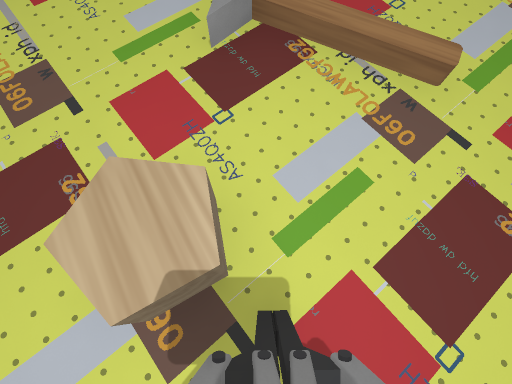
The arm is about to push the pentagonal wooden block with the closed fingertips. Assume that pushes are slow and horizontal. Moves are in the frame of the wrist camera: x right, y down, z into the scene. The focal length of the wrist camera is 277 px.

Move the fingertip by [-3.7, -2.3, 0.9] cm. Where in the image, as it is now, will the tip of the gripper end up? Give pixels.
[199, 268]

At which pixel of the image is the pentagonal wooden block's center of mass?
[154, 237]

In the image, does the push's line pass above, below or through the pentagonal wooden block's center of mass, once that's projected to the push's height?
Through it

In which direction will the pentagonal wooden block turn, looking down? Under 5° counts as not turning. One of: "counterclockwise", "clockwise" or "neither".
neither
